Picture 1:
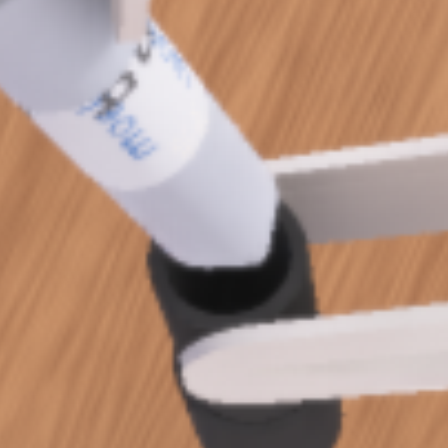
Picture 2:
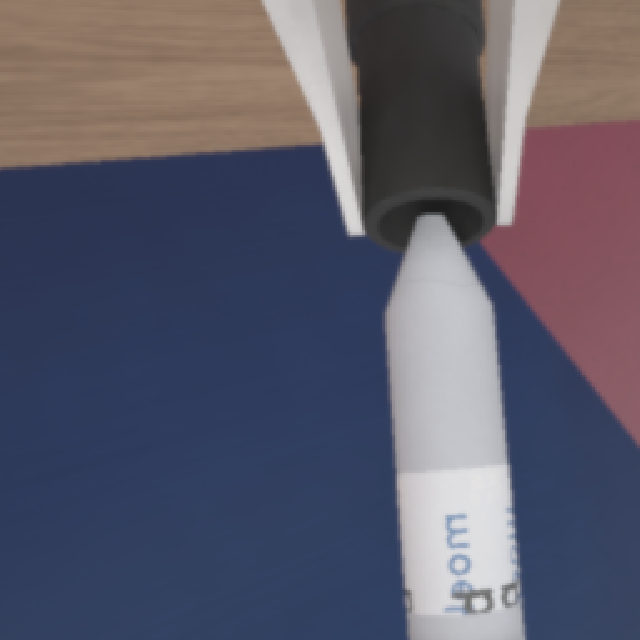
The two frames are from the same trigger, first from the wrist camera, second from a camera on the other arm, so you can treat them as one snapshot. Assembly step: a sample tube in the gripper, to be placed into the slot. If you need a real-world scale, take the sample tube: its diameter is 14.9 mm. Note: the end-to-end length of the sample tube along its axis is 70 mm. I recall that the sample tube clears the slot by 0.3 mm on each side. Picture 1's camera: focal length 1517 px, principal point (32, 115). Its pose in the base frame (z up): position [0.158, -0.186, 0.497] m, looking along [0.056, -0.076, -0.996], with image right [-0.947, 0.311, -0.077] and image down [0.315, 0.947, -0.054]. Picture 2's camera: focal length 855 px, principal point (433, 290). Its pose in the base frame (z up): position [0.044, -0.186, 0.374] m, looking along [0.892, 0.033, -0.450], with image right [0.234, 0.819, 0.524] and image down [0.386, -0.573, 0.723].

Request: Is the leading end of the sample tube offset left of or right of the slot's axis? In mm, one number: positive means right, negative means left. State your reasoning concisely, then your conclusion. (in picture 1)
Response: Tip at (253, 250), slot at (226, 255)
Gap along the axis ≈ 0.6 mm
Pushed straight in, it lands at (253, 252)
Its miss has a component of 27.0 px right
Scale that way ≈ 8.32 px/mm
Offset = 27.0 / 8.32 = 3.2 mm
Answer: 3.2
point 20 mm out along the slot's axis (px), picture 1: (207, 178)
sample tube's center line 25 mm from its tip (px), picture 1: (175, 163)
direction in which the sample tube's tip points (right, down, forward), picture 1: [0.45, 0.44, 0.78]
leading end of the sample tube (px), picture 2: (431, 218)
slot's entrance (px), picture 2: (431, 225)
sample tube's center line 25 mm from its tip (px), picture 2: (446, 394)
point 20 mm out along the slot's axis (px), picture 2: (441, 354)
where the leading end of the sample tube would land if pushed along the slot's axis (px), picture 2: (430, 214)
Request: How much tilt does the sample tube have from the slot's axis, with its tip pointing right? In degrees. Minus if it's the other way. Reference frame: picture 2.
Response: 0
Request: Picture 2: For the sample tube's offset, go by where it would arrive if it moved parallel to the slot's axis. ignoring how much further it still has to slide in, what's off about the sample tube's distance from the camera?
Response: it's too close
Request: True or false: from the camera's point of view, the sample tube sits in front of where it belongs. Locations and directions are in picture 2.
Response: True
